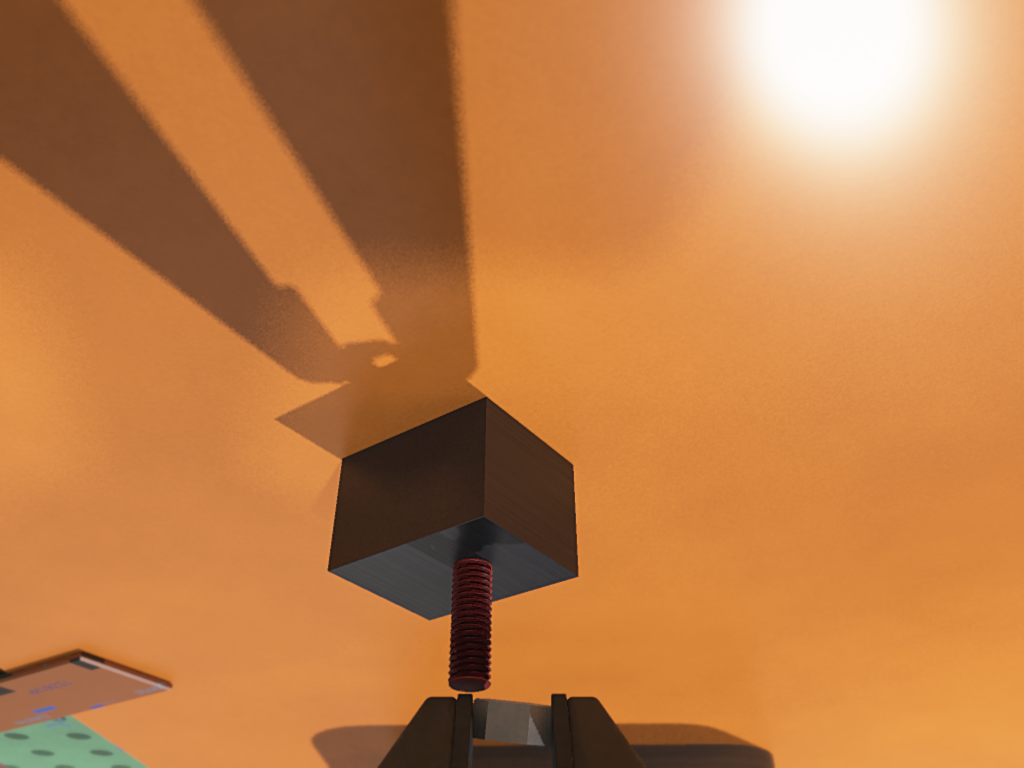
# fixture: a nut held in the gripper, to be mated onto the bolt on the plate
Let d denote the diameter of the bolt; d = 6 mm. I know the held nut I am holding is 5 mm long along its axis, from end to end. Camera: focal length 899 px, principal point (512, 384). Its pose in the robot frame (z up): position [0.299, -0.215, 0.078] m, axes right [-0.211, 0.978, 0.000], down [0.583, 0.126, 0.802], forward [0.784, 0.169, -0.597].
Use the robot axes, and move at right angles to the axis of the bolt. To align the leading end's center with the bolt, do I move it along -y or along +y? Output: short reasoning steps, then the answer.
Move right ≈ -6.1 mm, along [-0.19, 0.98, 0.00]
Move farther from the camera ≈ -1.4 mm, along [0.98, 0.19, 0.00]
y: -6.1 × 0.98 + -1.4 × 0.19 = -6.2 mm
Answer: -y

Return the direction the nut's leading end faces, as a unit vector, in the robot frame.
[-0.29, 0.04, -0.96]

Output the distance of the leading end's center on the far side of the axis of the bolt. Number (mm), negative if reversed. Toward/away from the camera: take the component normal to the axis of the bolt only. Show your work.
Leading end at (513, 701), bolt at (469, 686)
Gap along the axis ≈ 1.6 mm
Pushed straight on, it lands at (513, 689)
Its miss has a component of 3.4 px farther from the camera
Scale that way ≈ 2.38 px/mm
Offset = 3.4 / 2.38 = 1.4 mm
Answer: 1.4

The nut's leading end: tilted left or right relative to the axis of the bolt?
Right

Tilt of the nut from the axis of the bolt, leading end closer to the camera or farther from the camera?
Closer

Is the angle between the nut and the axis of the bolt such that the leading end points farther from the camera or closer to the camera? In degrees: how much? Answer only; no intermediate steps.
16 degrees closer

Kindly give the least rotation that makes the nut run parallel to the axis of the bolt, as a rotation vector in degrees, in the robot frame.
[-2, -17, 0]
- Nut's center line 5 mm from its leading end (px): (510, 741)
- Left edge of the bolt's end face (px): (448, 685)
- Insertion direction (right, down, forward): [0.00, -0.80, 0.60]
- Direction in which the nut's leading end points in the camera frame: [0.10, -0.93, 0.35]
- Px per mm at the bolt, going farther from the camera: 2.4
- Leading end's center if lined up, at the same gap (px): (469, 698)
